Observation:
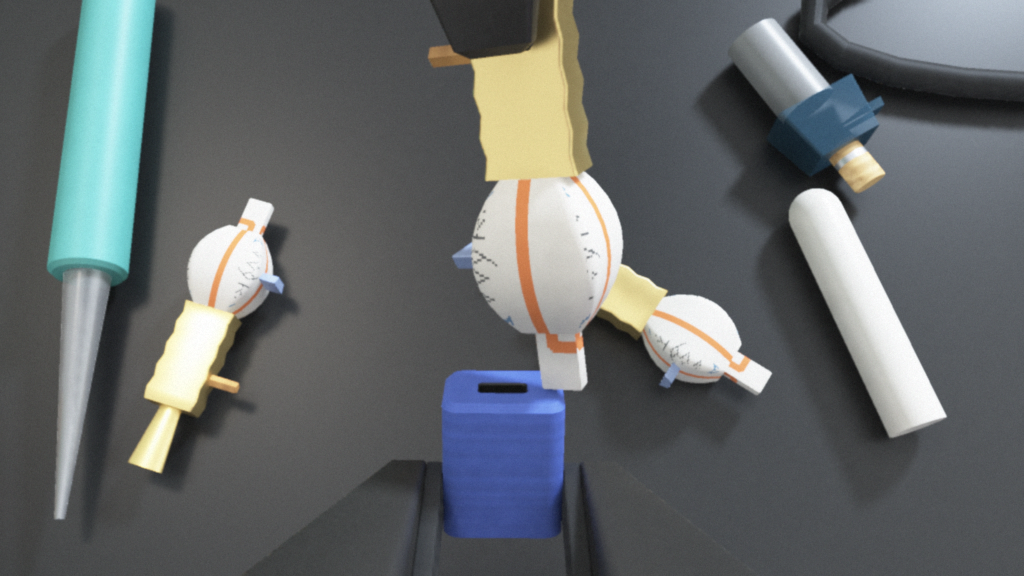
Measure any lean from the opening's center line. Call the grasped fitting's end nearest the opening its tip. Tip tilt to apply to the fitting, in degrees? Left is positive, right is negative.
+8°

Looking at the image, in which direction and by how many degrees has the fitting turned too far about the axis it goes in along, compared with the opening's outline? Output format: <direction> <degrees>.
clockwise 23

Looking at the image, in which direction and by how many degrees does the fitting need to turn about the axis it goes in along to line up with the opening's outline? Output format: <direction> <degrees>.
counterclockwise 23

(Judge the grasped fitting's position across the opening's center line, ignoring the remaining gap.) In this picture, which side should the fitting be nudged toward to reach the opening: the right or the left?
It should be nudged toward the left.

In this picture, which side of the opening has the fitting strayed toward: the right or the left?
It has strayed toward the right.

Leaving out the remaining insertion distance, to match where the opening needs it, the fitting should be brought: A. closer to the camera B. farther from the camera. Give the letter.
B
